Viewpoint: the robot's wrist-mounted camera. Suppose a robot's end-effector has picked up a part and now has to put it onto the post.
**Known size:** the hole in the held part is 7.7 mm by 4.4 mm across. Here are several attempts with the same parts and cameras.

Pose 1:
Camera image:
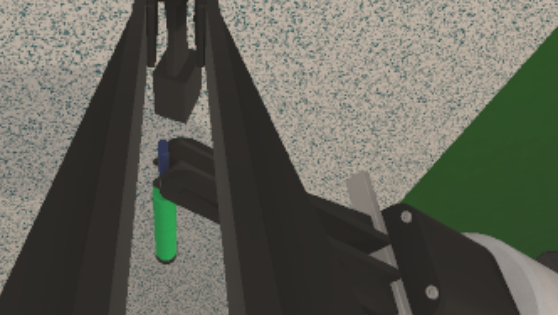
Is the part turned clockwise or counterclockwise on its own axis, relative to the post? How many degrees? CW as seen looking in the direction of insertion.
22° clockwise
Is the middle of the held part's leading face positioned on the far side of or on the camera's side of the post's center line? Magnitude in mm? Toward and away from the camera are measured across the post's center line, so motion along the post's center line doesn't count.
3.2 mm to the camera's side
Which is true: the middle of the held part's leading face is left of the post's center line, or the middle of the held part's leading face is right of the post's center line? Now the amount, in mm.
5.5 mm right
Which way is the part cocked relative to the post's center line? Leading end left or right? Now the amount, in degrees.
0°

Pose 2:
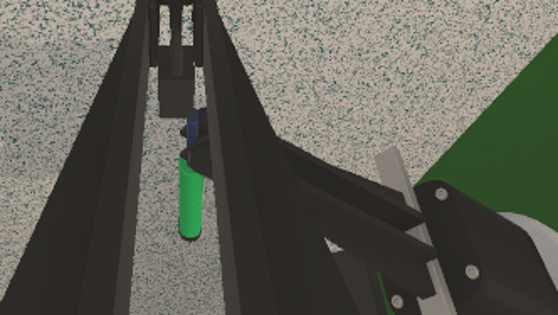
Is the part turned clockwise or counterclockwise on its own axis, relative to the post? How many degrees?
0°
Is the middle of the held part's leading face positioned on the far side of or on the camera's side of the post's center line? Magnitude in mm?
0.4 mm to the camera's side
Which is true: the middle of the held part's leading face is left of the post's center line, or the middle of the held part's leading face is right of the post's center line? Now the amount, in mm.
5.5 mm left
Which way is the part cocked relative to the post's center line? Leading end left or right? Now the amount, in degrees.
0°

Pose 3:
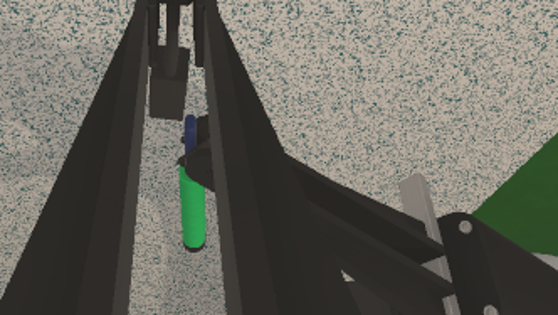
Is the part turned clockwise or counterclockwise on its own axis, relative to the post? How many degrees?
1° counterclockwise
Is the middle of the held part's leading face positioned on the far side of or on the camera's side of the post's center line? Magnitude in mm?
1.3 mm to the far side
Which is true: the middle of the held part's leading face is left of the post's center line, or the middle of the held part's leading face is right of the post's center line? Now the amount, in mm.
6.9 mm left
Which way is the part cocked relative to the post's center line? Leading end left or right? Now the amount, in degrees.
5° left
